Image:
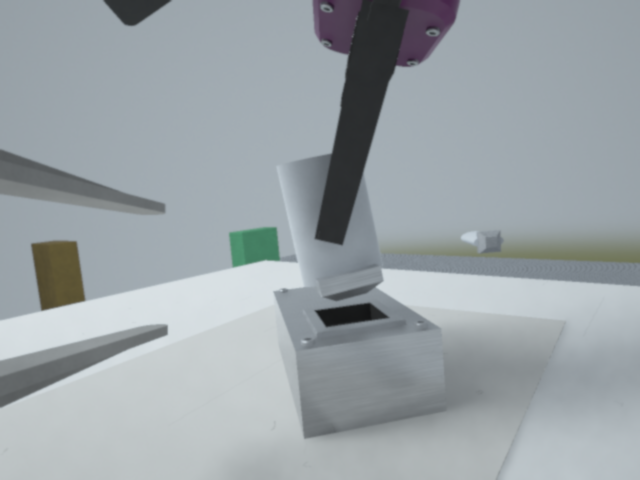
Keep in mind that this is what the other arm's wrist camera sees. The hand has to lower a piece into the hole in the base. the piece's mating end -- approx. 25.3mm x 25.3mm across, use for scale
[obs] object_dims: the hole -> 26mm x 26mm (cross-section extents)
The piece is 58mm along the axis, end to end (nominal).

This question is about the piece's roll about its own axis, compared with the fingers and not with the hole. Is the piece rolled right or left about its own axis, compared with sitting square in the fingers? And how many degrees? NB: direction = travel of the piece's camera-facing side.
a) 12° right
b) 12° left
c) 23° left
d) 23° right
a
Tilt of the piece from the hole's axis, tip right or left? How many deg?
Right, 7°
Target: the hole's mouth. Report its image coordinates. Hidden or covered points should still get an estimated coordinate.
(349, 313)
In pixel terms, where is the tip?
(347, 294)
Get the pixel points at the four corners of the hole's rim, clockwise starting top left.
(314, 310), (370, 302), (390, 317), (326, 327)
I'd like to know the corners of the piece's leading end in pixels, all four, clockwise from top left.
(329, 295), (357, 287), (366, 293), (336, 301)
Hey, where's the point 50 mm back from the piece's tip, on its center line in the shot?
(322, 176)
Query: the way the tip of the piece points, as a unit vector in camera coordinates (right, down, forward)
[0.21, 0.97, 0.09]
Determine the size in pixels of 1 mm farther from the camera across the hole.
0.7
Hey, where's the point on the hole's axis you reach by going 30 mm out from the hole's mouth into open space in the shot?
(344, 243)
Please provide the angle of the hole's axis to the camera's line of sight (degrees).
73°
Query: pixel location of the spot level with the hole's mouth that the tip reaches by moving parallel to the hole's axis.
(349, 313)
